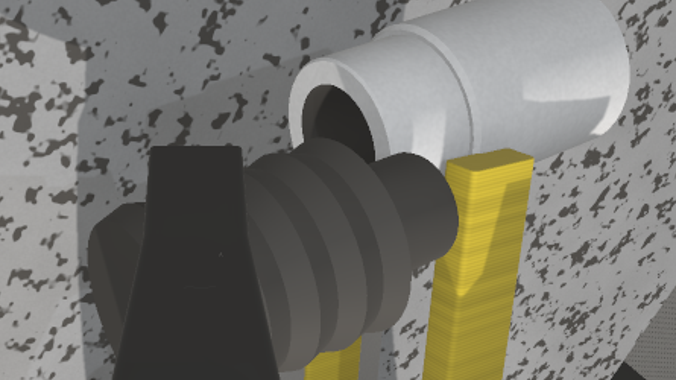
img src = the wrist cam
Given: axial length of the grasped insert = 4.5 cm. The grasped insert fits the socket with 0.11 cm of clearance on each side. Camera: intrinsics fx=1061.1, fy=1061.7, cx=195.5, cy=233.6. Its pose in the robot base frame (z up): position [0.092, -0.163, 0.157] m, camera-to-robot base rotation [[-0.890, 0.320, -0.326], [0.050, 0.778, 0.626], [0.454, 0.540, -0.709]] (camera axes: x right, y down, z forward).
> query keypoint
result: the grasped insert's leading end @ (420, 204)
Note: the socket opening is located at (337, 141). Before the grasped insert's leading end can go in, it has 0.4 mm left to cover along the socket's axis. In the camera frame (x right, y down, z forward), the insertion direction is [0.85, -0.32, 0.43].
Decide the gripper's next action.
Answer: Move the grasped insert 12.8 mm toward the top of the picture and 14.4 mm further from the camera. Then slide it straight in.
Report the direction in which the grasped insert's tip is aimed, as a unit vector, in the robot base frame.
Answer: [-0.99, 0.06, -0.09]
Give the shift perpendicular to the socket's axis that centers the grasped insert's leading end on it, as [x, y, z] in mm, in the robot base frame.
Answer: [1.7, 0.0, -19.2]
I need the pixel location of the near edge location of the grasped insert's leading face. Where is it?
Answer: (453, 194)
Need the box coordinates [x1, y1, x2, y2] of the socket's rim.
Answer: [301, 84, 375, 197]
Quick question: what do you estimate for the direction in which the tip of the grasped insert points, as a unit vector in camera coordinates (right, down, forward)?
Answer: [0.85, -0.32, 0.42]
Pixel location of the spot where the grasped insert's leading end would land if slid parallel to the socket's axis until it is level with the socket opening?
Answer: (423, 203)
